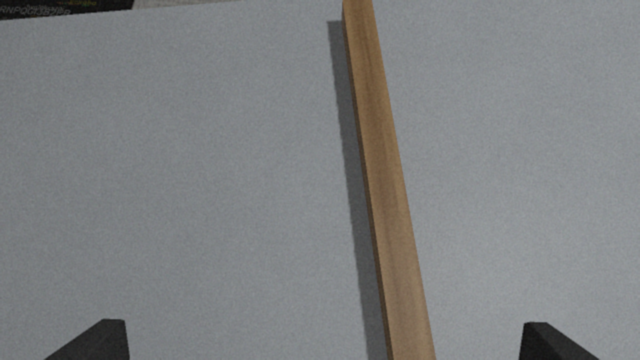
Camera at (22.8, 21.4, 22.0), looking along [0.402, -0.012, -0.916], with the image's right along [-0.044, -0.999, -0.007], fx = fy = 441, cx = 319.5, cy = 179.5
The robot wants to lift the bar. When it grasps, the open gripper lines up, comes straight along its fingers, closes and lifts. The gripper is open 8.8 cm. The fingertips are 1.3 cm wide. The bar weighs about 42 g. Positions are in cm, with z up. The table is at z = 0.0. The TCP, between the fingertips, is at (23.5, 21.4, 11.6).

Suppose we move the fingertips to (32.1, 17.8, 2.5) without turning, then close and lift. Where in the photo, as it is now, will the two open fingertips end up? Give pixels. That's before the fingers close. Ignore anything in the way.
(297, 163) and (477, 163)

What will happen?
The fingers miss it, and close on air.
